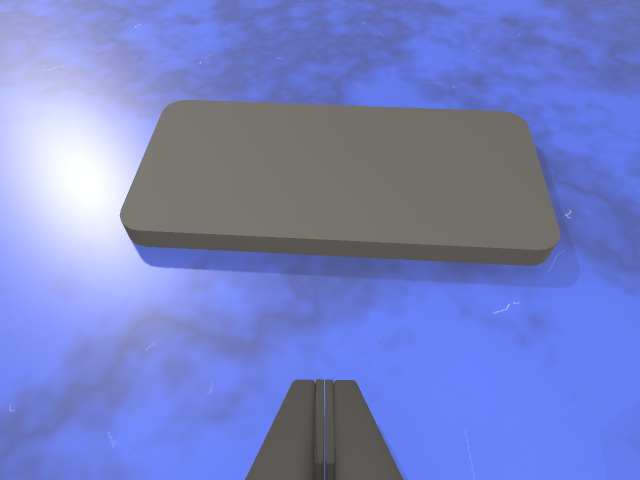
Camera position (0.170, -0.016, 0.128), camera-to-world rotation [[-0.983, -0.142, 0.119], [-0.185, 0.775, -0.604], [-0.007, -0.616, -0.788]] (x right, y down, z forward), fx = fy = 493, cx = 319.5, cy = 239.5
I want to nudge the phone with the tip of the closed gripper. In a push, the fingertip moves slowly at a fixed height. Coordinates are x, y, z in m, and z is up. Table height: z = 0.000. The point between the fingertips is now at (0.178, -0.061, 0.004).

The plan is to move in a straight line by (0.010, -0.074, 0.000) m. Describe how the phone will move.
It slides along with almost no turn.

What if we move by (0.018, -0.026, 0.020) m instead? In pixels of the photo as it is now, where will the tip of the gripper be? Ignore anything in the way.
(272, 256)

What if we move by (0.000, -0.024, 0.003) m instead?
(339, 309)

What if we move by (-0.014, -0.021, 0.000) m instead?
(388, 333)

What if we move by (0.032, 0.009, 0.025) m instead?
(170, 365)

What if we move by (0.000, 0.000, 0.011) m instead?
(324, 377)
